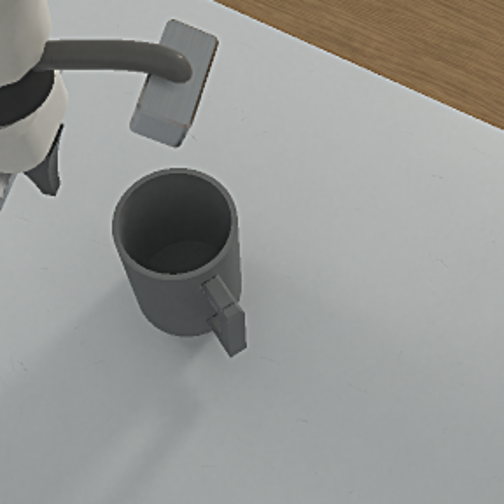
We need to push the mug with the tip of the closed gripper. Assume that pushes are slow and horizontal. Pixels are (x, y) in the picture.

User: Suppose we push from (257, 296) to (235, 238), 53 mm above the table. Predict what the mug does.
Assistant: It slides, and turns counterclockwise by about 35° (seen from above).
